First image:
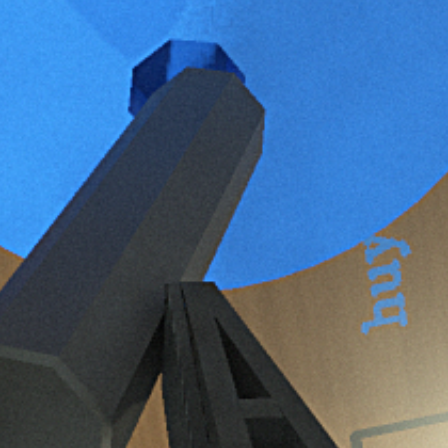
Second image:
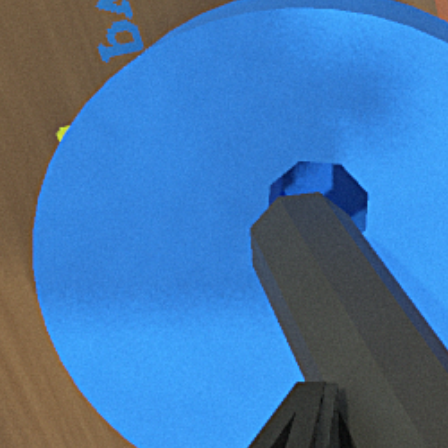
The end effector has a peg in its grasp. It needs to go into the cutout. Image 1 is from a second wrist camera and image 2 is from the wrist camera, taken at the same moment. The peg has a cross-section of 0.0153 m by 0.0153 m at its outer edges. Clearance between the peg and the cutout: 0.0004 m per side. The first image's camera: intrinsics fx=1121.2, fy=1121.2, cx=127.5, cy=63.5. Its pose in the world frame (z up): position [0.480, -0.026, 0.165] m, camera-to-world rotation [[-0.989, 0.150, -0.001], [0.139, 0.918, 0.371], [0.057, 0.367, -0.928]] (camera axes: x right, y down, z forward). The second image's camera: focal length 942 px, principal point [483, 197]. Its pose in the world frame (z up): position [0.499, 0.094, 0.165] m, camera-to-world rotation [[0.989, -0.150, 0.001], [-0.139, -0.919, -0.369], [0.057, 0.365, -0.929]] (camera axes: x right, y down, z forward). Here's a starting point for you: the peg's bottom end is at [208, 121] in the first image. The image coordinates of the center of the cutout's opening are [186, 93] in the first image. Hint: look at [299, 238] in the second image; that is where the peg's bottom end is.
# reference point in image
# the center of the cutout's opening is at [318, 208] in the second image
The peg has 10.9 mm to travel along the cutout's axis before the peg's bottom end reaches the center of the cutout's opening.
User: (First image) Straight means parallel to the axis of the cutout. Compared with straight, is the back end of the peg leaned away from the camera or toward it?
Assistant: Toward the camera

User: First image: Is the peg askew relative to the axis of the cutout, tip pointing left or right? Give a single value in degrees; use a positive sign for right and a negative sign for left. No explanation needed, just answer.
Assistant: 19.0

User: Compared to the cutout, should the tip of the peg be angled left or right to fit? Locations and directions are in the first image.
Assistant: Left.

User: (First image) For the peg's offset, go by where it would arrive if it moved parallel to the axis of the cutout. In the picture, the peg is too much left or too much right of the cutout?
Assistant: Too much right

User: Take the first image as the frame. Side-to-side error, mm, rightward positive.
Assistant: 2 mm
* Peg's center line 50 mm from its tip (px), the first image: [86, 321]
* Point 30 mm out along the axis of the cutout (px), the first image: [213, 193]
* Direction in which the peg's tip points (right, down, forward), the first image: [0.29, -0.33, 0.90]
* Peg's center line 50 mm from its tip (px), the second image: [404, 416]
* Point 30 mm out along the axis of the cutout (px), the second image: [294, 290]
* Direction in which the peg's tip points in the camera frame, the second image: [-0.40, -0.36, 0.84]
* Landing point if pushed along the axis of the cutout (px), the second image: [308, 211]
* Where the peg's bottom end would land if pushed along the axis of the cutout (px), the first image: [198, 89]
